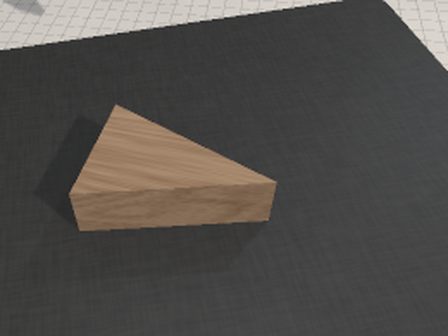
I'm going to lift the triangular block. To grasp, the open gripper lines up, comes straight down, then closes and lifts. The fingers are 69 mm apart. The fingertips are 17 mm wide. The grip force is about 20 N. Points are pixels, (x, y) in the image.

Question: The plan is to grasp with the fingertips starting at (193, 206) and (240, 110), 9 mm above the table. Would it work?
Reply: No
